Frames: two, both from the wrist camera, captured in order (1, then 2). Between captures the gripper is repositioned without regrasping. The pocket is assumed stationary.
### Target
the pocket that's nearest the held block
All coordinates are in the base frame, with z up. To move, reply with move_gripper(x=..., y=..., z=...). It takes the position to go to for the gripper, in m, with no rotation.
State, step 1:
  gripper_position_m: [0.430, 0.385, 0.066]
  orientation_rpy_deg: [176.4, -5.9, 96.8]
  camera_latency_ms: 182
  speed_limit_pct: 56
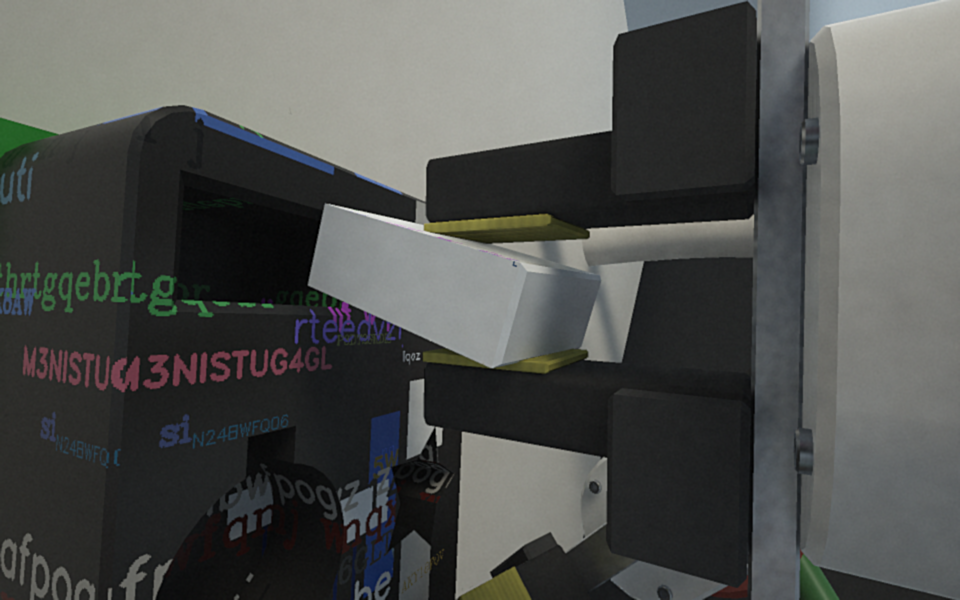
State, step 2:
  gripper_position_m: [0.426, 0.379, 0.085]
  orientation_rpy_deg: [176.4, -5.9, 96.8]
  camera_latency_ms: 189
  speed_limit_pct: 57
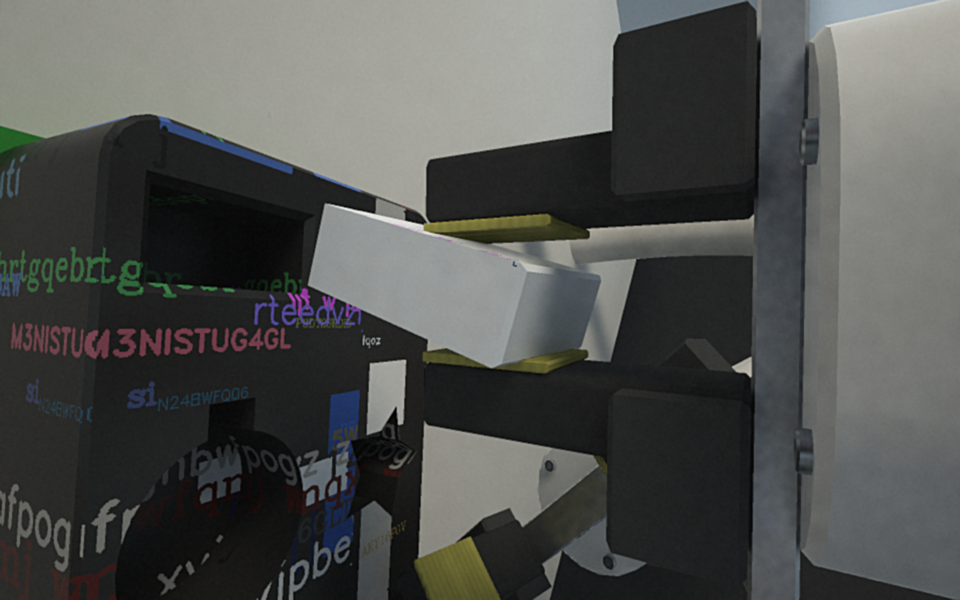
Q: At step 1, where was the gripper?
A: [0.430, 0.385, 0.066]

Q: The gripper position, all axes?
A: [0.426, 0.379, 0.085]

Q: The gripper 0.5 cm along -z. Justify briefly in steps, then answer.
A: Now at [0.426, 0.379, 0.085]
Move by [0.000, 0.000, -0.005]
x: 0.426 + 0.000 = 0.426
y: 0.379 + 0.000 = 0.379
z: 0.085 - 0.005 = 0.080
Answer: move_gripper(x=0.426, y=0.379, z=0.080)
